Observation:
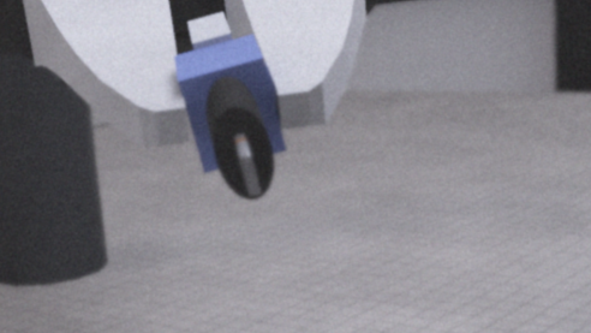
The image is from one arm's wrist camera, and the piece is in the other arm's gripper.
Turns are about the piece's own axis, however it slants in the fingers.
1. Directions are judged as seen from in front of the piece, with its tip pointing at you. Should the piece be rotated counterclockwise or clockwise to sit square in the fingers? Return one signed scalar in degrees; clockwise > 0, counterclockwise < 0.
8.1
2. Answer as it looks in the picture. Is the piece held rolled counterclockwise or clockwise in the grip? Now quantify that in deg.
Counterclockwise, 8.1°
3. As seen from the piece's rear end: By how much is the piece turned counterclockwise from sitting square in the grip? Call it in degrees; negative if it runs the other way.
-8.1
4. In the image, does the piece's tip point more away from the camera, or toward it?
Toward
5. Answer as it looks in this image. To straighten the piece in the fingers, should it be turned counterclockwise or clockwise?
Clockwise
